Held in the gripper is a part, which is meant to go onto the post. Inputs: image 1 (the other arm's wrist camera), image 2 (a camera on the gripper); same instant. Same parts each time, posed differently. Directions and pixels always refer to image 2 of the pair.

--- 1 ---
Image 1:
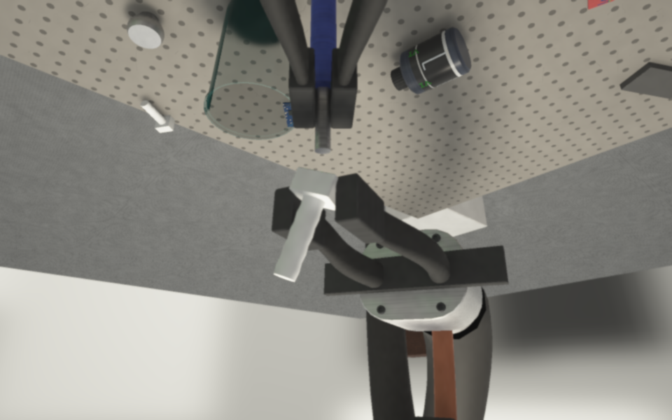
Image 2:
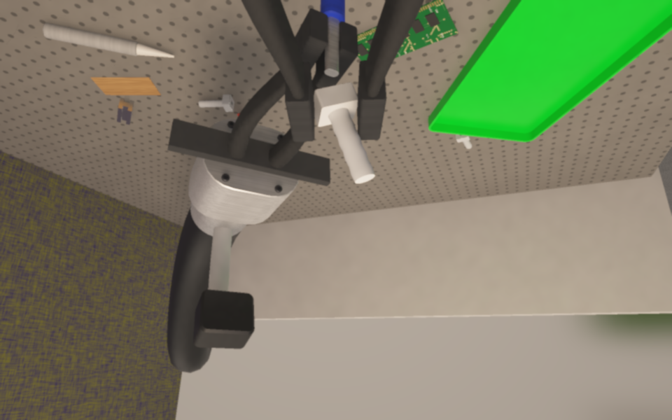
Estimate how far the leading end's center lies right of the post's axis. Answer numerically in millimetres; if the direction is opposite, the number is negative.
0.0
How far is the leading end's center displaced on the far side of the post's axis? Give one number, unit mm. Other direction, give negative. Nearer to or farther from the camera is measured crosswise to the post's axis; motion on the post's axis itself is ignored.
0.0
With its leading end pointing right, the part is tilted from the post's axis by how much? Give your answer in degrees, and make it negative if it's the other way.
-20.4
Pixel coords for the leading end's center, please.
(331, 95)
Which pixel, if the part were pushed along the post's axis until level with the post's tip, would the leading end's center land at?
(331, 72)

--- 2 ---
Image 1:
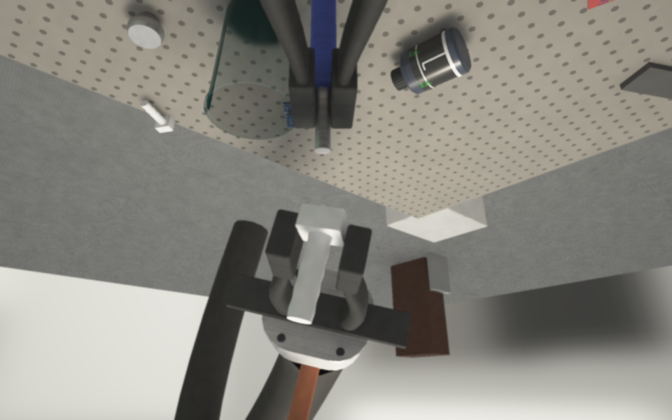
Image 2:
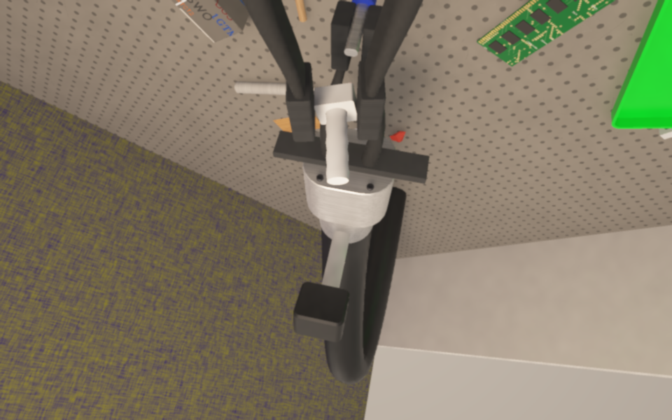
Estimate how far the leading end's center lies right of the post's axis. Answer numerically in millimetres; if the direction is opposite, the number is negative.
-1.5
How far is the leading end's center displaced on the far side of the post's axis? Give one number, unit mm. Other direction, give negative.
-1.1
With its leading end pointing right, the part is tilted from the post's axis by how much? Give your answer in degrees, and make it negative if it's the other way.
-13.2
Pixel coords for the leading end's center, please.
(336, 95)
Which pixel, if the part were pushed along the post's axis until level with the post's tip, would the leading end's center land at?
(348, 49)

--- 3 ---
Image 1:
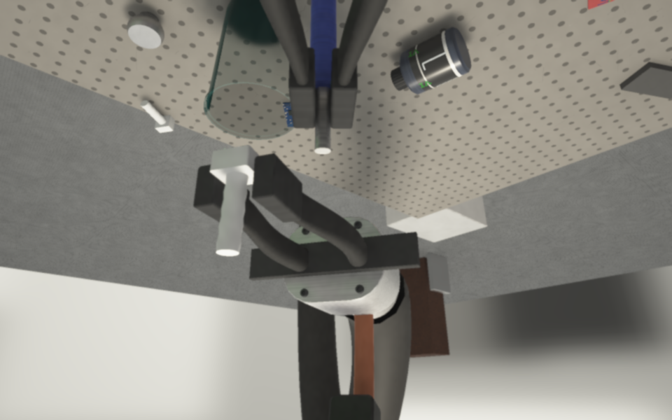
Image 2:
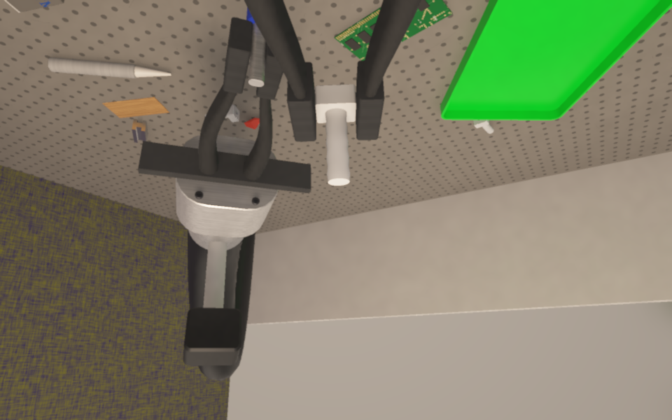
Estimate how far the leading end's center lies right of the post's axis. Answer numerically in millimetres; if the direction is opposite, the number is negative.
+31.1
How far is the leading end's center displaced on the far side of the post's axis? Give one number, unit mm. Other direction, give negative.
+4.1
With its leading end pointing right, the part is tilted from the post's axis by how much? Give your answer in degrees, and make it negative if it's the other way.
-1.2
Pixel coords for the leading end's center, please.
(335, 94)
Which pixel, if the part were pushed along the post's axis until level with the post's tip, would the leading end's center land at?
(335, 93)
